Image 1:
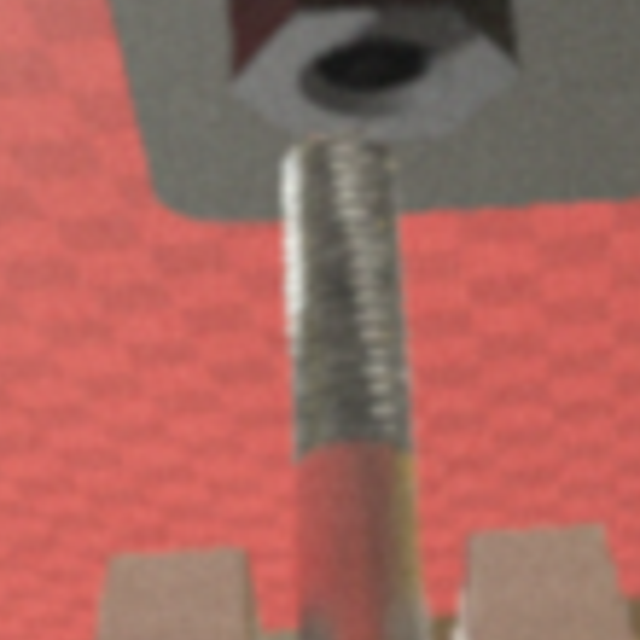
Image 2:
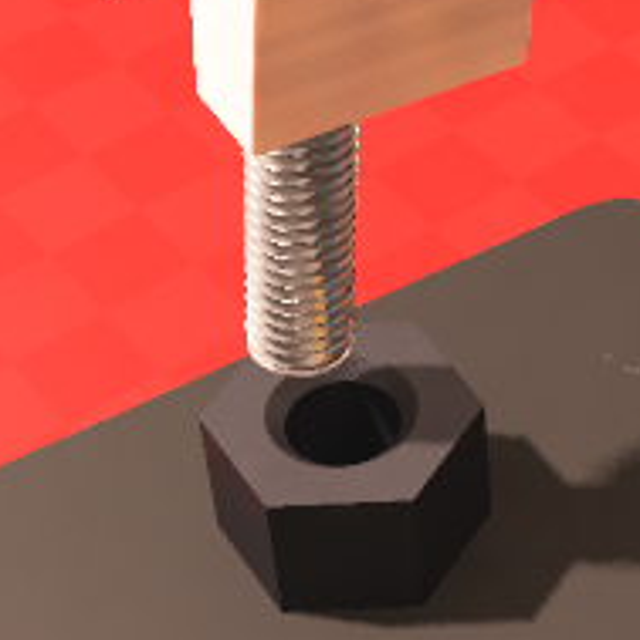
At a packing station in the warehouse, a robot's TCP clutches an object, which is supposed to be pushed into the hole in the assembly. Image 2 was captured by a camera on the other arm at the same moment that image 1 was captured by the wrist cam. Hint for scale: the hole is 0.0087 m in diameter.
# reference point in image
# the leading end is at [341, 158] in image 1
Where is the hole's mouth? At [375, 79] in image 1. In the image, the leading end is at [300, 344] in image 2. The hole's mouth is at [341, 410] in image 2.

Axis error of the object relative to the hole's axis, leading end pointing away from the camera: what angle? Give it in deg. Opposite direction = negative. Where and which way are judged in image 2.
-3

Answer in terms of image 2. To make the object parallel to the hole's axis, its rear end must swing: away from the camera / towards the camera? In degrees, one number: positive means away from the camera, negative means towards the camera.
-3

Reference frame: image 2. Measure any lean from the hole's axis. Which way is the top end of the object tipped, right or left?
It's tipped right.

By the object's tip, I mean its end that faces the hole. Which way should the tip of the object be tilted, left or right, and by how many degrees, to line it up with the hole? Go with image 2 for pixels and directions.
Right, 6 degrees

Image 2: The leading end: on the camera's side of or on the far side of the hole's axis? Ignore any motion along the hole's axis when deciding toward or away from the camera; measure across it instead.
far side

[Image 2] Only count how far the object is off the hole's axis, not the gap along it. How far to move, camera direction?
2.0 mm toward the camera.

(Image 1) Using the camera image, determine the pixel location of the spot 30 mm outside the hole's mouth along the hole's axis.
[402, 495]

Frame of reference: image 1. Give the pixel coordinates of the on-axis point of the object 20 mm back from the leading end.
[352, 420]

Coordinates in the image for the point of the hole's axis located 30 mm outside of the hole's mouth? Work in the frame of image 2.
[303, 101]

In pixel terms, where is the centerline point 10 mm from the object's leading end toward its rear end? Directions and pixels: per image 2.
[300, 238]

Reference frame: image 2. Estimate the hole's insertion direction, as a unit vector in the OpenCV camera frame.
[0.03, 0.69, 0.72]

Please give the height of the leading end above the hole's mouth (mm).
5.5

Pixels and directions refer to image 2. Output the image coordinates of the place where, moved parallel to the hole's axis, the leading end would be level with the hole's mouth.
[307, 395]

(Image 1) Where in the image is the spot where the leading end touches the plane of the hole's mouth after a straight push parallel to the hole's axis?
[337, 91]
